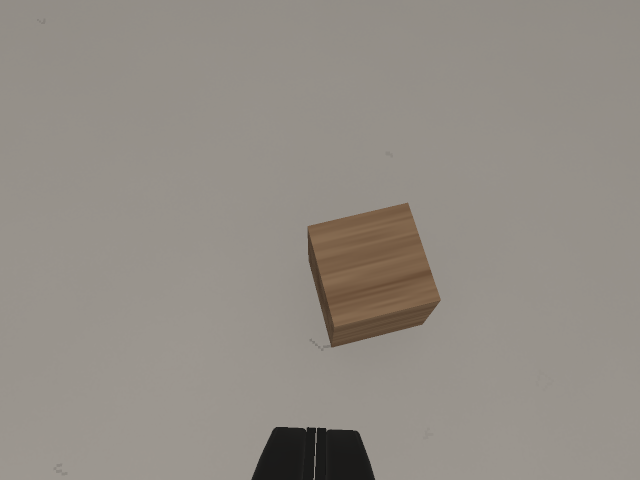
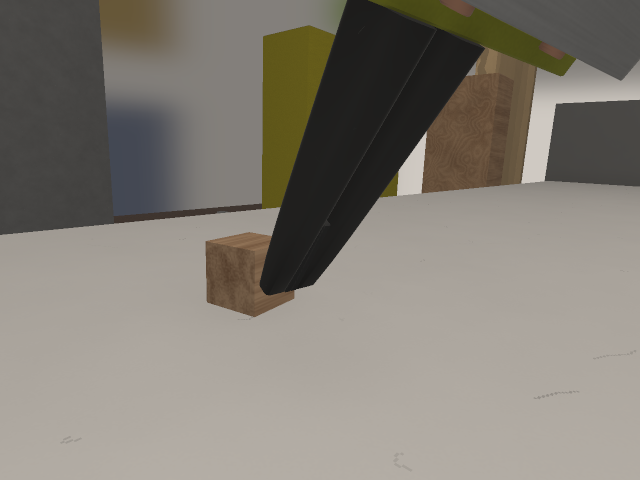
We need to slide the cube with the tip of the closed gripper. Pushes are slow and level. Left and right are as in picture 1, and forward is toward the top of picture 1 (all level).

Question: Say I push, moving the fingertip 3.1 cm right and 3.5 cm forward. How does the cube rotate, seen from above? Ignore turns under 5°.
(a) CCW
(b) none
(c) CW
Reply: a

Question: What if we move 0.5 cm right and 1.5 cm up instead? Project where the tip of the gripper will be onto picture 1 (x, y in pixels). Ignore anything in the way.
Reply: [339, 432]
